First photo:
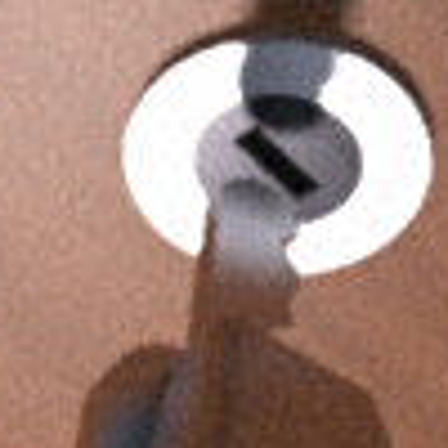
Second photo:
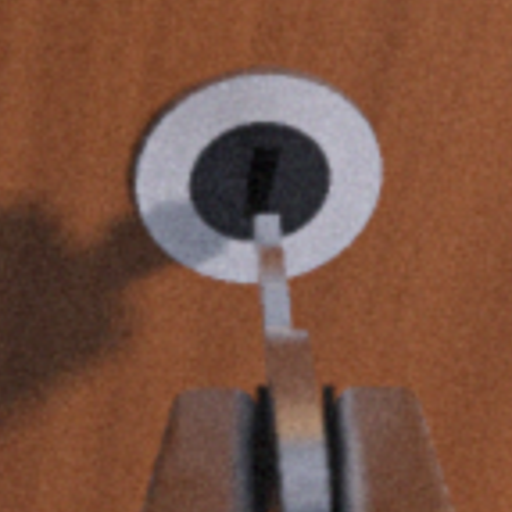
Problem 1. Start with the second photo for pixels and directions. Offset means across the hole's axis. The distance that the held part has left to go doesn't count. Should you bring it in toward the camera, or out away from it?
In toward the camera
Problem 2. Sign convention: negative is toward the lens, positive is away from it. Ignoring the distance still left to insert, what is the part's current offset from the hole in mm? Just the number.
1.8
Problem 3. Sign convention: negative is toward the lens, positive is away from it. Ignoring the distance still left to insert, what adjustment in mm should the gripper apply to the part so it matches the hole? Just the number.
-1.8
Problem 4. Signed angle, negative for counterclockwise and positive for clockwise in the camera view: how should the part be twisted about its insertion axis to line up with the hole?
11°
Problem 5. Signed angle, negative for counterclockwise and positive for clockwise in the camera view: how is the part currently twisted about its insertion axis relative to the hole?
-11°
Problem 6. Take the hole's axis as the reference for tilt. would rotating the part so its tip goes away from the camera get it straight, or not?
yes
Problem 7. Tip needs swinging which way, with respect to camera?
Away from the camera.
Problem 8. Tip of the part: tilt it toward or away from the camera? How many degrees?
Away, 2°
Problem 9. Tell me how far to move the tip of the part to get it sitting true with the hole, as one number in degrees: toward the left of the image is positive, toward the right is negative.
3°
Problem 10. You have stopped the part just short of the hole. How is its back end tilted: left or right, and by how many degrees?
Left, 3°
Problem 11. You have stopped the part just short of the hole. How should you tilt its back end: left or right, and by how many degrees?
Right, 3°
